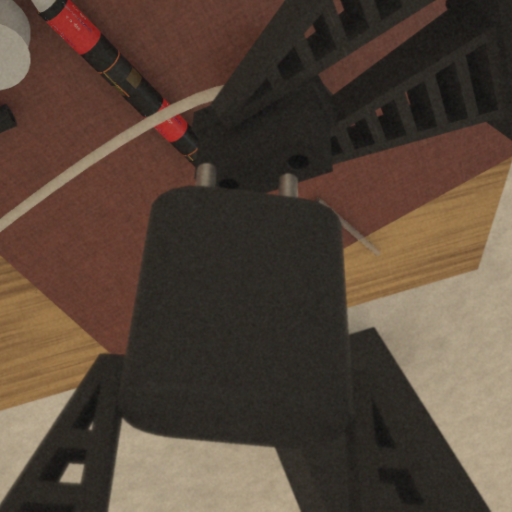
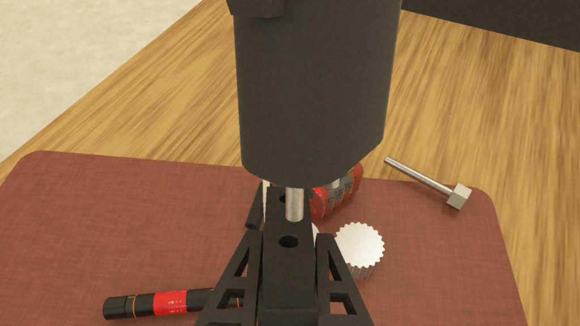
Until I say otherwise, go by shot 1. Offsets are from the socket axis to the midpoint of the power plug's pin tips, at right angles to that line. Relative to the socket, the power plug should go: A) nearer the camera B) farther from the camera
B
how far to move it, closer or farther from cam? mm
farther, 5.9 mm
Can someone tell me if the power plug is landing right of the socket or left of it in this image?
It's landing left of it.
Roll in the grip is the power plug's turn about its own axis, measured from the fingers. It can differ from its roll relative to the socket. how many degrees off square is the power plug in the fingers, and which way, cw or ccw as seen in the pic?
5° cw
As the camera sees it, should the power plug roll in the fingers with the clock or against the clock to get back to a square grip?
against the clock
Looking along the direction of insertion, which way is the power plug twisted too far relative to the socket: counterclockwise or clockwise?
clockwise
